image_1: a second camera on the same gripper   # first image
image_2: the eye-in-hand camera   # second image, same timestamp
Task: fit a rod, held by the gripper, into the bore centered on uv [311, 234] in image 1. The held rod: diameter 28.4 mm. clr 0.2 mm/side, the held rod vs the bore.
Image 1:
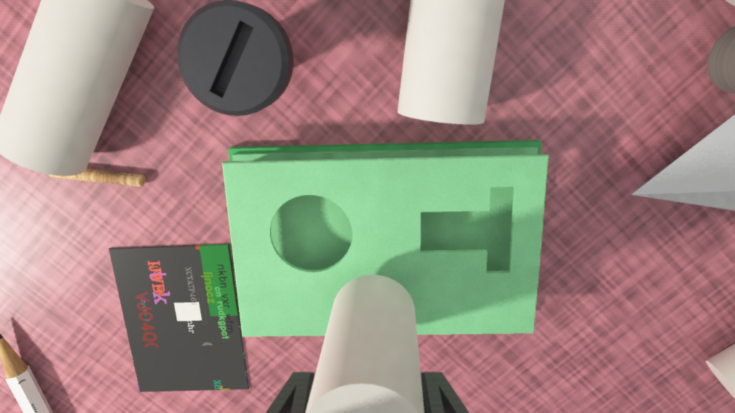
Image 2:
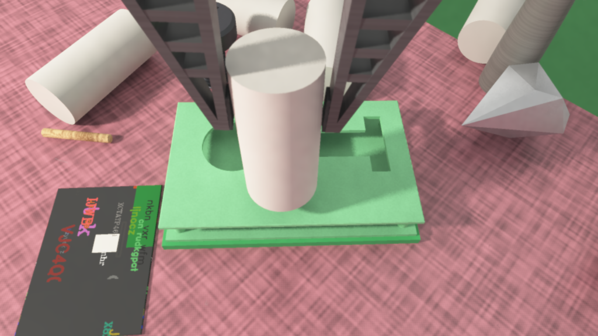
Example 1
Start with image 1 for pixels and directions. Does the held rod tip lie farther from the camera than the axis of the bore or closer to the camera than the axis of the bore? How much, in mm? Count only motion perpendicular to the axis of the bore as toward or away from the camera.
21.2 mm farther
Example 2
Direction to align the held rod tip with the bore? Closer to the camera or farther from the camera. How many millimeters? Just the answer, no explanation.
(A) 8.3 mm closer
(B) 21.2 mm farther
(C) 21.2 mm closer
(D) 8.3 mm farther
C
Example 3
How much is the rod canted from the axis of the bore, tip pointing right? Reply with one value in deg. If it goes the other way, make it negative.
2
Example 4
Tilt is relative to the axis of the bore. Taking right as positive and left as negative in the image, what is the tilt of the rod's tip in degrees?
2°
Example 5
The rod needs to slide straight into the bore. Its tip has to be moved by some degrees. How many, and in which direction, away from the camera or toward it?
3 degrees, toward the camera.
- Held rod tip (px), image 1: x=373, y=313
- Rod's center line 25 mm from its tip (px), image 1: x=370, y=352
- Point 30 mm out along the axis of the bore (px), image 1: x=297, y=271
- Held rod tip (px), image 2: x=281, y=181
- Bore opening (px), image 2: x=234, y=144
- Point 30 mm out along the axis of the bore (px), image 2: x=226, y=99
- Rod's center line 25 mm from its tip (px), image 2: x=279, y=141
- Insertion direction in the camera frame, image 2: [-0.03, 0.55, 0.84]
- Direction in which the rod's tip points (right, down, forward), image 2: [-0.01, 0.59, 0.81]
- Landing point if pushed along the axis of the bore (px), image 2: x=281, y=192
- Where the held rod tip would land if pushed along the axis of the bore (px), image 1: x=373, y=299
